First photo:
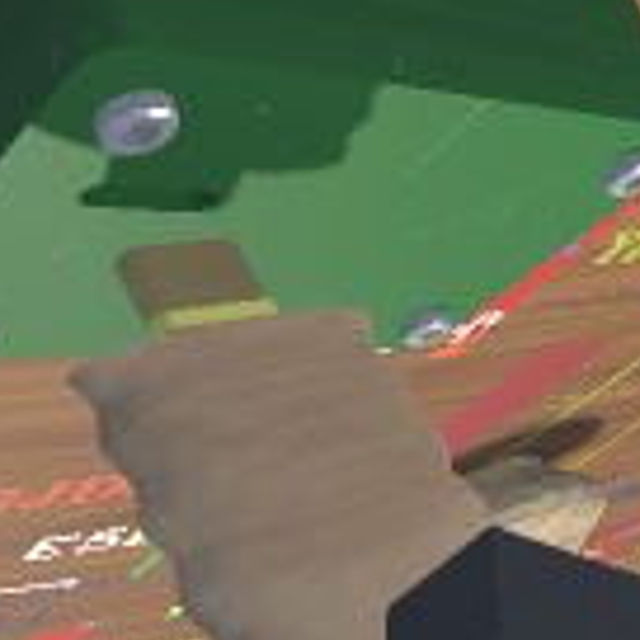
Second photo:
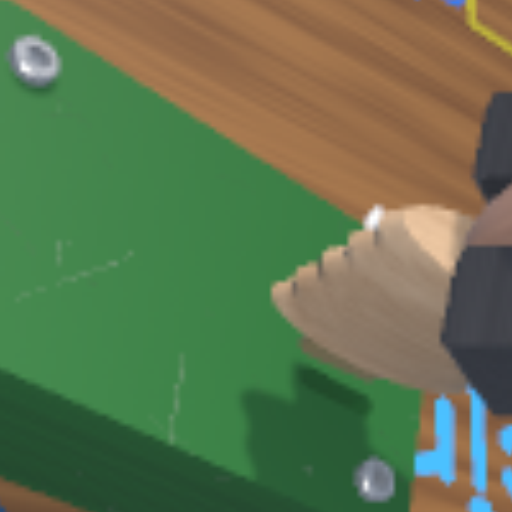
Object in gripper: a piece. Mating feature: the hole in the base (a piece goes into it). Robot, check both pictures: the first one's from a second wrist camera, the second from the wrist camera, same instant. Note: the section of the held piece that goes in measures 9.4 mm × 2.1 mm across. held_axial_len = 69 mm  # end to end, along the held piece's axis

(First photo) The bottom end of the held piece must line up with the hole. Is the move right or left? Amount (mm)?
left, 0.6 mm

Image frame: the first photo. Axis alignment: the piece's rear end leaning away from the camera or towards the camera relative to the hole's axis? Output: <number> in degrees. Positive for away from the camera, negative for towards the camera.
-1.8

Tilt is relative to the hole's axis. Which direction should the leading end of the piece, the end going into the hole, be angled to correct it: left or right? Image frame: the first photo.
right

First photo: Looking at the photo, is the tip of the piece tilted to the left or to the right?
To the left.

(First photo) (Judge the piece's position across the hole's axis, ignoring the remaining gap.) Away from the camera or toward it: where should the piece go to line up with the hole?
Toward it

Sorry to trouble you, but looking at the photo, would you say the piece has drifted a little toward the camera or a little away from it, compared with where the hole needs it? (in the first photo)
away
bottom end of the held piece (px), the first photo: (175, 252)
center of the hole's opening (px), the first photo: (149, 199)
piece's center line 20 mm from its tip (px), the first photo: (337, 535)
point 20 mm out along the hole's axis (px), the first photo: (247, 514)
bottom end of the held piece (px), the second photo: (337, 358)
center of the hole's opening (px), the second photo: (336, 391)
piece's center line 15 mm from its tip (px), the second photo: (420, 315)
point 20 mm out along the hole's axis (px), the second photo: (473, 321)
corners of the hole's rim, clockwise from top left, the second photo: (301, 361), (373, 399), (370, 420), (297, 382)
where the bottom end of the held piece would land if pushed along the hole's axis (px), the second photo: (321, 367)
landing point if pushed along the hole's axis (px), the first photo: (164, 216)
